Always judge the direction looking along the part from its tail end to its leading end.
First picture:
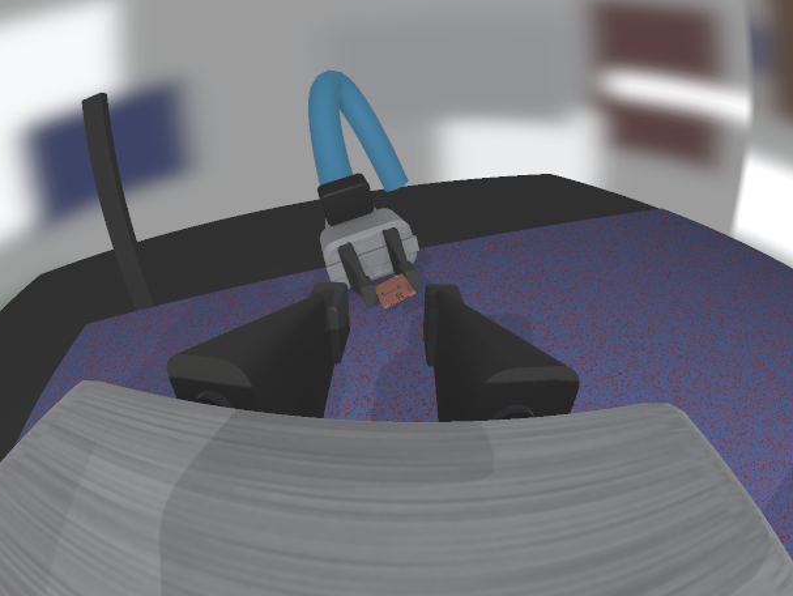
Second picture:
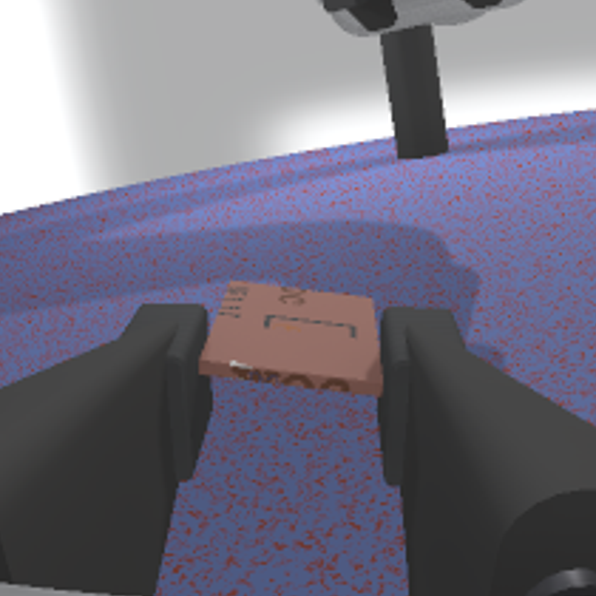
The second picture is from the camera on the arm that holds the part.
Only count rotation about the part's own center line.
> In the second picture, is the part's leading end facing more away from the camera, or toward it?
away

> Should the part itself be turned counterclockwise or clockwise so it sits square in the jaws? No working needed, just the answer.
counterclockwise
